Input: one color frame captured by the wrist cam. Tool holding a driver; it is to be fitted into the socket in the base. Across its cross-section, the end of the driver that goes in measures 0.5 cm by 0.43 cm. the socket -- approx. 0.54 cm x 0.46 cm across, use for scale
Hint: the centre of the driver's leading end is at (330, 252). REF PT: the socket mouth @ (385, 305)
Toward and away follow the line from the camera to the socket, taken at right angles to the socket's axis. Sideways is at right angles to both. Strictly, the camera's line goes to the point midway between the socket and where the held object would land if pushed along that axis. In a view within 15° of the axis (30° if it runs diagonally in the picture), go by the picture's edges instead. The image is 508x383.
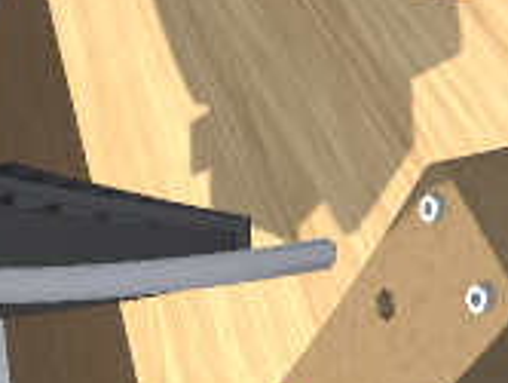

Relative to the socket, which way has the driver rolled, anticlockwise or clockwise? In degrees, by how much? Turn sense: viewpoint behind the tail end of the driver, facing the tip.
Can't tell exactly from this view: probably between 15° clockwise and 25° anticlockwise. A closer look or another angle would help.
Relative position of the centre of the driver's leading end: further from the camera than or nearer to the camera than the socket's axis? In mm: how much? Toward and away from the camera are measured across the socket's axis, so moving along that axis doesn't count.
Further, 6 mm
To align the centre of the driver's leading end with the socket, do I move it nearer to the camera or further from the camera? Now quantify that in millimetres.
Nearer, 6 mm
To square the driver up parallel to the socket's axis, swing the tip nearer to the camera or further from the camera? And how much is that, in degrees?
0°
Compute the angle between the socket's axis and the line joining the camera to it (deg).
59°
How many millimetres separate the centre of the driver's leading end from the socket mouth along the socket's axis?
5 mm
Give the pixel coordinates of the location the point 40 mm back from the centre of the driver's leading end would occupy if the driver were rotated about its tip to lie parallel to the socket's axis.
(68, 283)
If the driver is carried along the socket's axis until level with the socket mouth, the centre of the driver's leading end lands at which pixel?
(359, 247)
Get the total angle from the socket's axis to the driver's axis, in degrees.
0°
